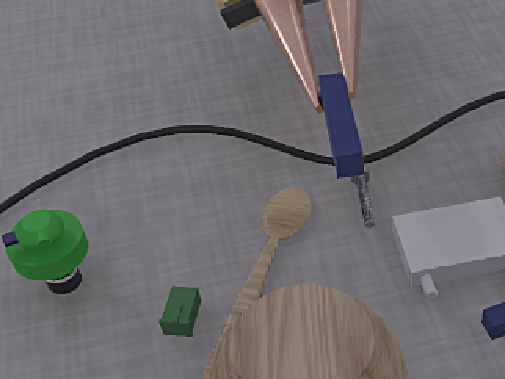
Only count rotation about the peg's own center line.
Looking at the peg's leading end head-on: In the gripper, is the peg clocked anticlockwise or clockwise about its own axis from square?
Clockwise
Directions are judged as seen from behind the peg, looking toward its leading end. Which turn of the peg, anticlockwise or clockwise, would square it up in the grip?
Clockwise
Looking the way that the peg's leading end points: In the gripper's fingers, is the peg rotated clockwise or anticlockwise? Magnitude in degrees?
19 deg anticlockwise
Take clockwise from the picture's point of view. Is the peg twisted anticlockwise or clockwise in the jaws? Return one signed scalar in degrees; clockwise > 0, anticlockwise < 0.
19
